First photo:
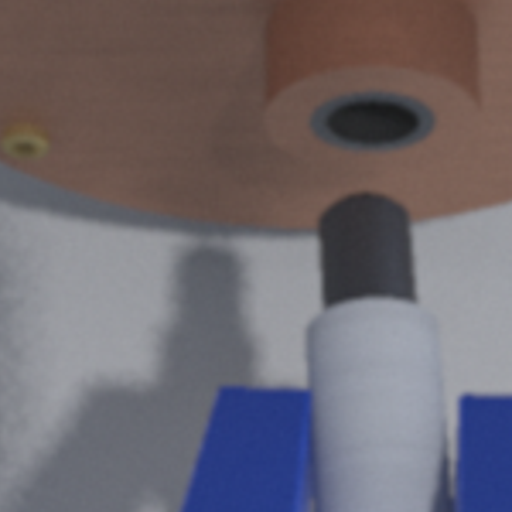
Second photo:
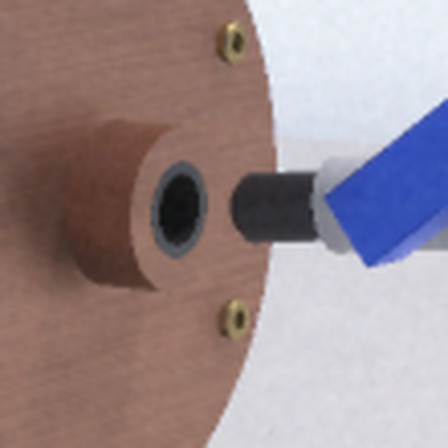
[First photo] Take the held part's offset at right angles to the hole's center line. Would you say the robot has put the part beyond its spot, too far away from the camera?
No
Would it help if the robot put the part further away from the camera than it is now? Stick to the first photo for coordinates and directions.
Yes
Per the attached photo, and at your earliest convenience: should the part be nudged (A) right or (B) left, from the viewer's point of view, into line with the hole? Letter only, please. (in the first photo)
A
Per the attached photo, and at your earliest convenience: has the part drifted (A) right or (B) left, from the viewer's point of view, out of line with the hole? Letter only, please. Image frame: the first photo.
B
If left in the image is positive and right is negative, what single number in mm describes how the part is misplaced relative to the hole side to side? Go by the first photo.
+1 mm
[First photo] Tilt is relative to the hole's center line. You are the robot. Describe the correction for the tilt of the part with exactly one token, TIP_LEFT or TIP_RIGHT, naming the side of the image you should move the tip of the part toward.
TIP_RIGHT
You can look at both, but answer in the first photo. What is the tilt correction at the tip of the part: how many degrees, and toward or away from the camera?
7° toward the camera
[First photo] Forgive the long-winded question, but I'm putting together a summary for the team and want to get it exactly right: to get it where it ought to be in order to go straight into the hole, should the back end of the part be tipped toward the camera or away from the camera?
Away
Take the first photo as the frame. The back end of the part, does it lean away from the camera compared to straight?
No
